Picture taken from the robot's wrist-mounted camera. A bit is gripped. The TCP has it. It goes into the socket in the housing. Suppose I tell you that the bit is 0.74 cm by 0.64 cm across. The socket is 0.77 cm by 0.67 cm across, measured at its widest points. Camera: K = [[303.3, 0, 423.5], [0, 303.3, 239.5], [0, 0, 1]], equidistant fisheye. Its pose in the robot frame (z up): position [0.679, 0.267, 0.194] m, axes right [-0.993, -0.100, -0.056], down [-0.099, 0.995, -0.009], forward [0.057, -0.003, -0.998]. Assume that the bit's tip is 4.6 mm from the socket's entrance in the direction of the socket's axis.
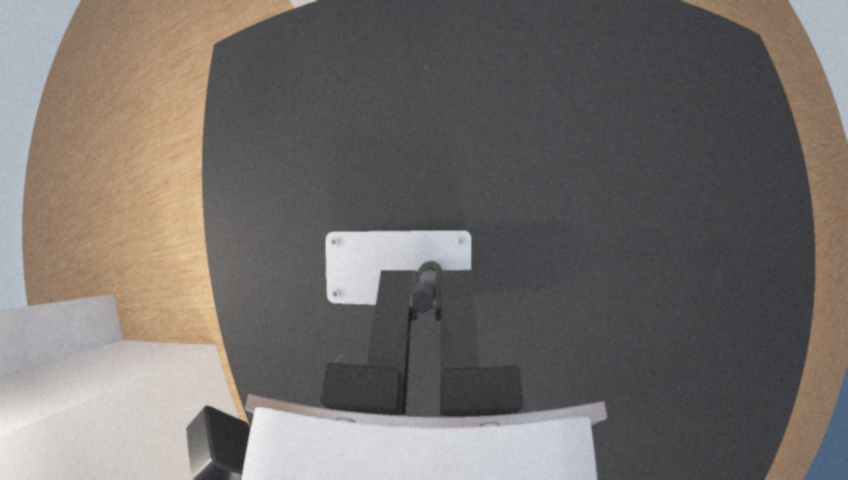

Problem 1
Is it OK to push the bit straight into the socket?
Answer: Yes. It's lined up and straight, so slide it straight in.
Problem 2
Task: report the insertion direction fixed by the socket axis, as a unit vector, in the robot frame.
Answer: [0.00, 0.00, -1.00]
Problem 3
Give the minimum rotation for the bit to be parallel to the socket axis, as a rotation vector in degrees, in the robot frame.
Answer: [0, 0, 0]
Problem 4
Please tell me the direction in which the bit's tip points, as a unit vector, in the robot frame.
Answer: [0.00, 0.00, -1.00]
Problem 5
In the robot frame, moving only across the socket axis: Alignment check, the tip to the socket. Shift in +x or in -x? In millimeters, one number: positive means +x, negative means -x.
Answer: 0
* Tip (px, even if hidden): [429, 275]
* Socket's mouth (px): [430, 274]
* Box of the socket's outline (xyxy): [423, 267, 436, 281]
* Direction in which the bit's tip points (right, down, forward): [0.05, 0.01, 1.00]
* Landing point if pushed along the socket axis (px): [430, 274]
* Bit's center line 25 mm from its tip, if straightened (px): [427, 282]
